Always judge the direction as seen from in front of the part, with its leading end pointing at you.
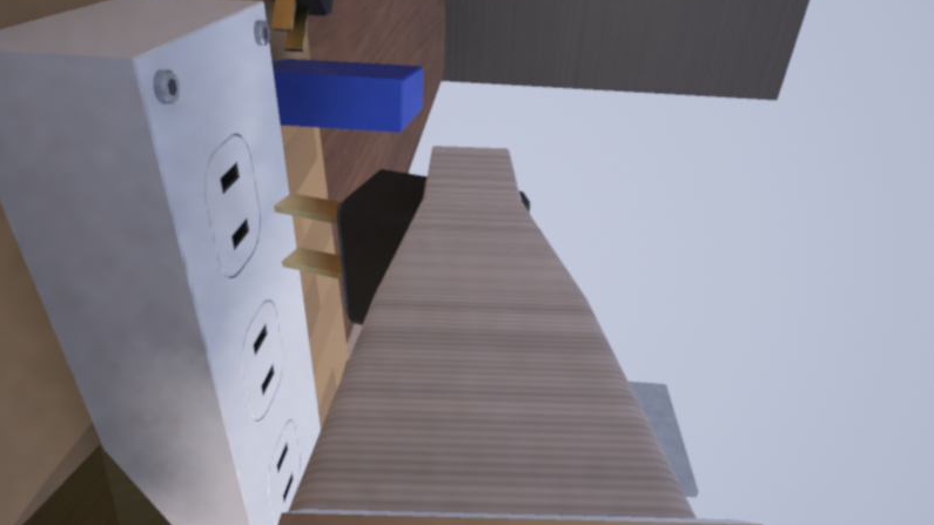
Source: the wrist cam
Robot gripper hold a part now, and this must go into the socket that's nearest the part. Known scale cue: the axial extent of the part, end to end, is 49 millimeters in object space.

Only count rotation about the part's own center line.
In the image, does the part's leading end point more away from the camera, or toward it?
Away
